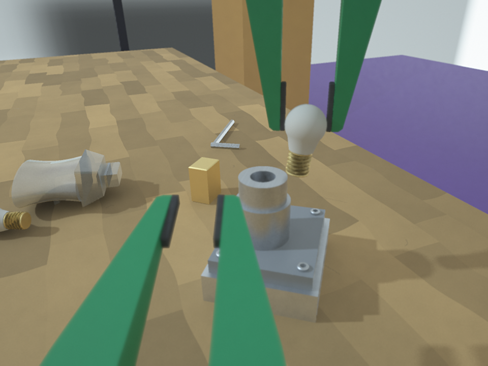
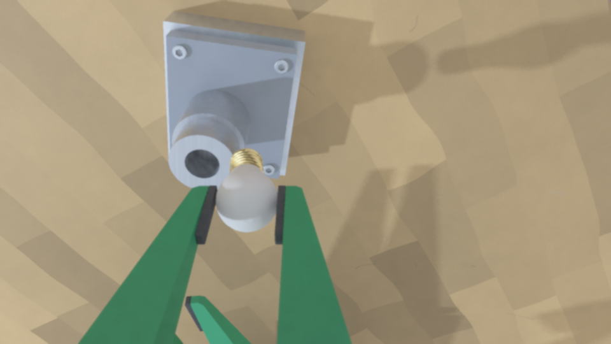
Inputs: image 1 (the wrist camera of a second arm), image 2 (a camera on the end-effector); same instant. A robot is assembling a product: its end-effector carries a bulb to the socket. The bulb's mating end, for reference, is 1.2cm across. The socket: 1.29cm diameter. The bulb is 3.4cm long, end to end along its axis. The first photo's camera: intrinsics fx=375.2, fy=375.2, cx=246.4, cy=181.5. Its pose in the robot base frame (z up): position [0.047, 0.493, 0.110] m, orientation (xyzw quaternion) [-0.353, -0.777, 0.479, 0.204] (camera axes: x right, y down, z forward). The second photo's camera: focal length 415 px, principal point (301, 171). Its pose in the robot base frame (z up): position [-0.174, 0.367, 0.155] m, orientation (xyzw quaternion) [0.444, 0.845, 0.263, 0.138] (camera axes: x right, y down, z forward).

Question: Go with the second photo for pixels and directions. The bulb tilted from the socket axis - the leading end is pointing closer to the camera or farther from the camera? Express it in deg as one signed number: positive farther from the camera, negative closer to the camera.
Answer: 5
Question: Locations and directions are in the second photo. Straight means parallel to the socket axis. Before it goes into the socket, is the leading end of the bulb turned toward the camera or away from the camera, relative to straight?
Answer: away
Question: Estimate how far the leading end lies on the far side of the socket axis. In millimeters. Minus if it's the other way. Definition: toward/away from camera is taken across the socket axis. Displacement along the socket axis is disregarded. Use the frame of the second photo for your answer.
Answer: -7.5
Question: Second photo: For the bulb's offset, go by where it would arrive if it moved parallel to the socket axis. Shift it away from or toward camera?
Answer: Away
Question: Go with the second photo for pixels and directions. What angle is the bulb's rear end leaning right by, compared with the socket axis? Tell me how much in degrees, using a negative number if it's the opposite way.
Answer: 6
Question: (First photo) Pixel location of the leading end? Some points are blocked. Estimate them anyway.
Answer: (296, 172)
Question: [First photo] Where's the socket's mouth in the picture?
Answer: (262, 176)
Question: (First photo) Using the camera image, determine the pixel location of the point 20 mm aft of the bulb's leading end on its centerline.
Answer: (303, 134)
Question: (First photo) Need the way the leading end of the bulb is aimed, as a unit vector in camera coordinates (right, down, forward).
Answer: [-0.11, 0.90, 0.42]
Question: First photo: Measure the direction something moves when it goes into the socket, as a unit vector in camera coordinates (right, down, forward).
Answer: [0.02, 0.89, 0.46]
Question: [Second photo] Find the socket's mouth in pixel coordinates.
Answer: (202, 164)
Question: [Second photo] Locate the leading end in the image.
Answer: (246, 161)
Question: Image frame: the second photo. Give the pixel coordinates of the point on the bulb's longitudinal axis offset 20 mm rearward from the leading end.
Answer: (247, 192)
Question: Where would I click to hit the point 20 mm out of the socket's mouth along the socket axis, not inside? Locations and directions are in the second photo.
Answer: (190, 197)
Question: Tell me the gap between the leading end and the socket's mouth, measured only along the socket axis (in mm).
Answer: 1.7
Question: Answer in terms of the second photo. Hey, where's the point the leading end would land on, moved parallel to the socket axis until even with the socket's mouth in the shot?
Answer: (246, 159)
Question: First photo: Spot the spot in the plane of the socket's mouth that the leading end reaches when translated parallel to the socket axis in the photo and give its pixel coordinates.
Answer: (296, 175)
